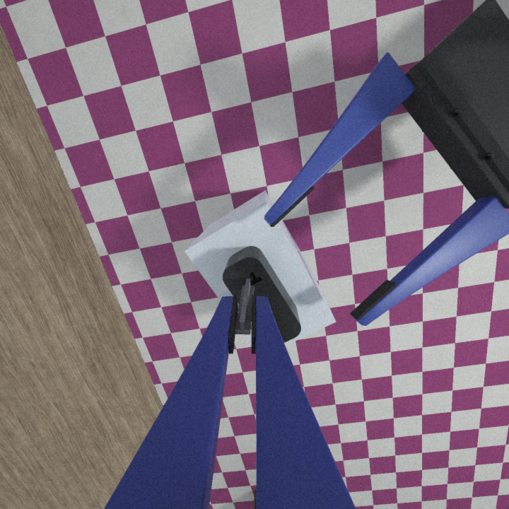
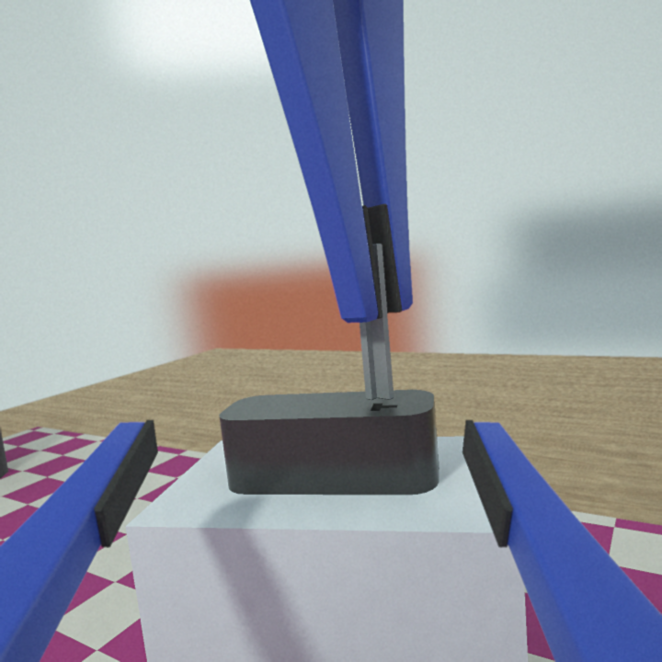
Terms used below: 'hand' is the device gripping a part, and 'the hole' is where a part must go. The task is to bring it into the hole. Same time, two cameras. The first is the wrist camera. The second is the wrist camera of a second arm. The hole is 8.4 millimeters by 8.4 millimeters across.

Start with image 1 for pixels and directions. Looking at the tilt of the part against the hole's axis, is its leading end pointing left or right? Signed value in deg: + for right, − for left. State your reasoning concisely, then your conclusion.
Leading end at (248, 283)
50 mm back along its center line: (242, 326)
If it were straight, that would be at (242, 326)
The difference has a component of 0.0 px right
At about 1.99 px/mm, that's 0.0 / 1.99 = 0.0 mm
Its rear end leans asin(0.0 / 50) = 0° that way
Answer: 0
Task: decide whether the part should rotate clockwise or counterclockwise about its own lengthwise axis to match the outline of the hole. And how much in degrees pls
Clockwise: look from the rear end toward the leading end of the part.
counterclockwise, 31°
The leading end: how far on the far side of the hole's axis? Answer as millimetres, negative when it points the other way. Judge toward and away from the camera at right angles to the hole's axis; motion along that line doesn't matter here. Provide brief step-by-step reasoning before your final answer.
Image 1: leading end at (248, 283), hole at (254, 277)
Image 2: leading end at (382, 398), hole at (384, 406)
Let g be the gap along the axis, d the offset away from image 1's camera, and s the offset to the right in image 1
s ≈ -3.4 mm
In image 1 it looks 4.3 mm out along the axis: 0.41 g + 0.91 d + 0.02 s = 4.3
In image 2 it looks 2.9 mm out along the axis: 0.96 g + 0.2 d - 0.2 s = 2.9
Solving: g = 1.4 mm, d = 4.1 mm
Answer: 4.1
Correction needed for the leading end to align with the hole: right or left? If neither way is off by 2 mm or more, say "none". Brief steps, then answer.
Leading end at (248, 283), hole at (254, 277)
Gap along the axis ≈ 1.5 mm
Pushed straight in, it lands at (248, 282)
Its miss has a component of 4.9 px left
Scale that way ≈ 1.44 px/mm
Offset = 4.9 / 1.44 = 3.4 mm
Answer: right
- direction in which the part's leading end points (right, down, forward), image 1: [0.04, -0.32, 0.95]
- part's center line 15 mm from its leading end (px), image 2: (378, 354)
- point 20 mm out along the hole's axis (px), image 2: (379, 346)
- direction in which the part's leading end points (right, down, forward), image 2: [0.10, 0.98, 0.15]
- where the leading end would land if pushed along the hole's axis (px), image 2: (382, 402)
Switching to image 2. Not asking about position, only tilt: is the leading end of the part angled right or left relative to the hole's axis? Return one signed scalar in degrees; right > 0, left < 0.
0
